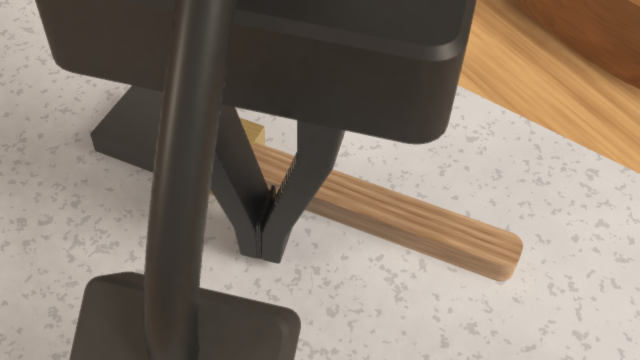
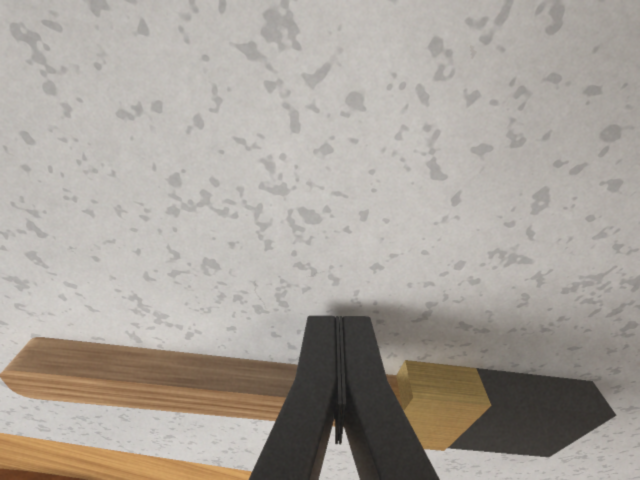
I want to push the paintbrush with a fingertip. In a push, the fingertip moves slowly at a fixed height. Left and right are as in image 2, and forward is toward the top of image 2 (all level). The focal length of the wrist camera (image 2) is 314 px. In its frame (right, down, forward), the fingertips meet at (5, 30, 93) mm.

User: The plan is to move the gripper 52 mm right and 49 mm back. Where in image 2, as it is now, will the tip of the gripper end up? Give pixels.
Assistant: (467, 418)

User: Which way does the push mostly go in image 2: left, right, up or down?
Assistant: right

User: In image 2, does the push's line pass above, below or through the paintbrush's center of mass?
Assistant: Above it

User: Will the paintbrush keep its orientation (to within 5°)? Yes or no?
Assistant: No

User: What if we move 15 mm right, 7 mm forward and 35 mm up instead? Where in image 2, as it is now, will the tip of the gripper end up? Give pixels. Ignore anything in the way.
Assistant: (421, 470)

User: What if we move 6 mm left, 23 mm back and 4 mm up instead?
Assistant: (316, 391)

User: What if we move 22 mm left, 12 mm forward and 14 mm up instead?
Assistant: (250, 357)

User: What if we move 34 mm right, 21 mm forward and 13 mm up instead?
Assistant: (495, 333)
